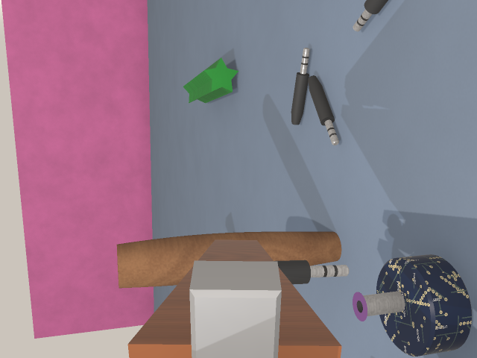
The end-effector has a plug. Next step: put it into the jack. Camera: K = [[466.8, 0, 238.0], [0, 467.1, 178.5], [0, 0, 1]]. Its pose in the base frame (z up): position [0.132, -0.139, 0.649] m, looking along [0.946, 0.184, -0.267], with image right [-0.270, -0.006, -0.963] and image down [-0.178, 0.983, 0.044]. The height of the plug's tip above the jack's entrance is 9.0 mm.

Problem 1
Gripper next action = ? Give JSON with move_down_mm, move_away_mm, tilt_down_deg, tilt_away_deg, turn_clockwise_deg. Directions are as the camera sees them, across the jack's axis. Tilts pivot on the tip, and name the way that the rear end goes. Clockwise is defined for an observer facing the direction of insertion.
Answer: {"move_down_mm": 11.6, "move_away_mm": 12.8, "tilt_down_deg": 4, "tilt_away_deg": 2, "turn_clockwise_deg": 0}
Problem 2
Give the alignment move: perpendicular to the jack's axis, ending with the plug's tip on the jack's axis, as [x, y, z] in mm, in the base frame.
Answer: [6.3, 16.1, 0.0]
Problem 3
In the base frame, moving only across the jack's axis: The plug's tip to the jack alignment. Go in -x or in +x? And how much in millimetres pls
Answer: +x, 6 mm
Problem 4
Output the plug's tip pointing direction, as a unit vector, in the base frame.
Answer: [0.01, 0.07, -1.00]
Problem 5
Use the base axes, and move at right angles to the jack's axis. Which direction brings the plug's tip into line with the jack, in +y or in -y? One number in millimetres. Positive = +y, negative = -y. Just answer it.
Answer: 16
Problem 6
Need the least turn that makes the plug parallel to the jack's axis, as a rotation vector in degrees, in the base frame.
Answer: [-4, 0, 0]
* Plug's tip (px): [347, 270]
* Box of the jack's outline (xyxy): [356, 300, 363, 312]
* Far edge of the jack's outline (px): [356, 306]
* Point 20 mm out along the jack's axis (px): [304, 313]
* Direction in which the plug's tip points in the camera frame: [0.96, 0.03, 0.29]
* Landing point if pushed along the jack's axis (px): [372, 267]
